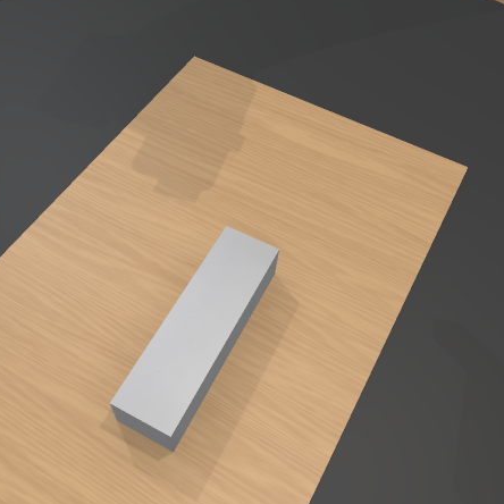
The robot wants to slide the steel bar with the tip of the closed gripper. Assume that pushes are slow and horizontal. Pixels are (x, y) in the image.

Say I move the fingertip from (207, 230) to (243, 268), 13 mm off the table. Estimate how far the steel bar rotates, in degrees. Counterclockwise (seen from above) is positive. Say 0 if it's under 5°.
-19
